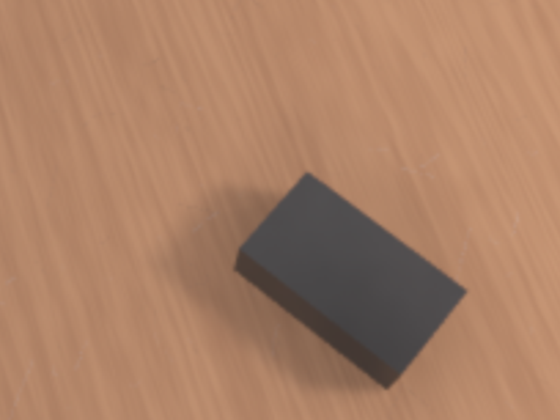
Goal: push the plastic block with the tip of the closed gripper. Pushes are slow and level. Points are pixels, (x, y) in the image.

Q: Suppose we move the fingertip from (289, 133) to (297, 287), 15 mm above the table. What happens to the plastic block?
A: It slides, and turns counterclockwise by about 30° (seen from above).

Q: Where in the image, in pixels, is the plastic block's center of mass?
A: (346, 279)
